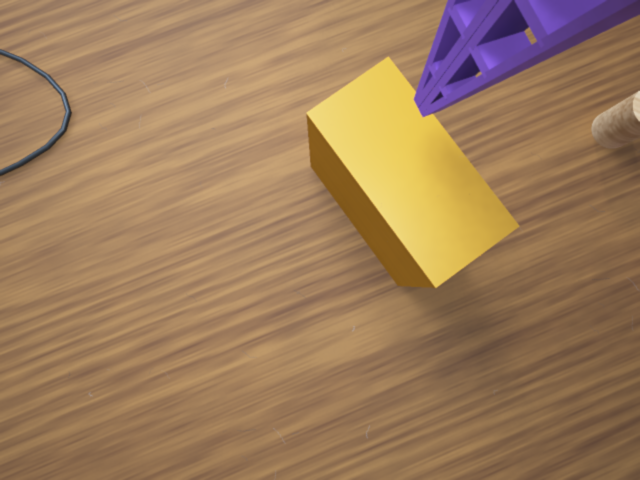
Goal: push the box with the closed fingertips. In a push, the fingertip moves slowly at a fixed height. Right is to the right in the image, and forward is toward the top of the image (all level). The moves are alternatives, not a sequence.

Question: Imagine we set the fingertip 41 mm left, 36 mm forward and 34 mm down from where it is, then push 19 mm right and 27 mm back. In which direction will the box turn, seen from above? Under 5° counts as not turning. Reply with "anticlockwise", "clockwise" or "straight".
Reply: straight

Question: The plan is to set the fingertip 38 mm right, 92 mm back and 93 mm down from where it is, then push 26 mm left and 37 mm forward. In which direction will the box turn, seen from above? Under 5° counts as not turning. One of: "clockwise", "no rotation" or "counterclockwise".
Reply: no rotation

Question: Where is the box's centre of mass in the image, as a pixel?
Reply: (393, 190)

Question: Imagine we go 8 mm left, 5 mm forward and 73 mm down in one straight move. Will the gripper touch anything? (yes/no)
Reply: yes

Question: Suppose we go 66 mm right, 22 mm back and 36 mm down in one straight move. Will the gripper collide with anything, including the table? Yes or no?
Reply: No

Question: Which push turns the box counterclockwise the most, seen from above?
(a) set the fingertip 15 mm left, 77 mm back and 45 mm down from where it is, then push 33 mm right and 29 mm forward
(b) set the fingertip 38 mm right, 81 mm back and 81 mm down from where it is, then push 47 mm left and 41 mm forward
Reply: (a)
